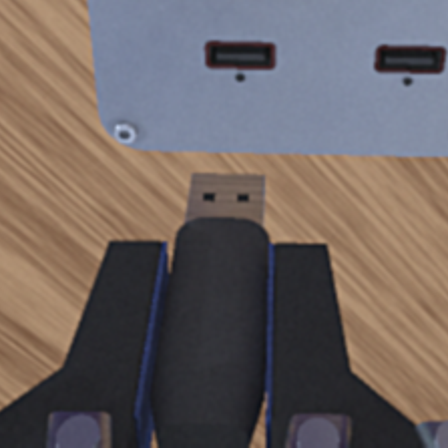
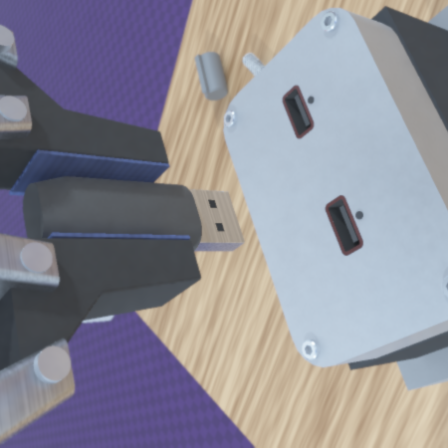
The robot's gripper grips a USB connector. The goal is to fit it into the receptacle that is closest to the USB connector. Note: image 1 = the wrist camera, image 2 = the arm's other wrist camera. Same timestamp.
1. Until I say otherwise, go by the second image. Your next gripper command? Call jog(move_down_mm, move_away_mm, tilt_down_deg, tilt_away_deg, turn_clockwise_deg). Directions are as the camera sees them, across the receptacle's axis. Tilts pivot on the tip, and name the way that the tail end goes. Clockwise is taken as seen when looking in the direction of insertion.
jog(0.0, 0.0, 0, 0, 0)
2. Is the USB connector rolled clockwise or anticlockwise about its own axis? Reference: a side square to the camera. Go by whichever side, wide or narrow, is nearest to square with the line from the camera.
Anticlockwise
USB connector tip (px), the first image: (228, 183)
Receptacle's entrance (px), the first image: (240, 55)
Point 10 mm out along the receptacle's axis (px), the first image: (237, 85)
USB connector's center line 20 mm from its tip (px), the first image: (218, 281)
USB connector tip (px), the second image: (230, 221)
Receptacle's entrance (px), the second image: (343, 225)
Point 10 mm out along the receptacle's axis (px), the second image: (316, 224)
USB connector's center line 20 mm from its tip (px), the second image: (151, 218)
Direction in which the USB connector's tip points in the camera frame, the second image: [0.81, 0.03, 0.58]
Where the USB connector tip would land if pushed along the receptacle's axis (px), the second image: (343, 225)
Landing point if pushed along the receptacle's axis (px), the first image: (240, 55)
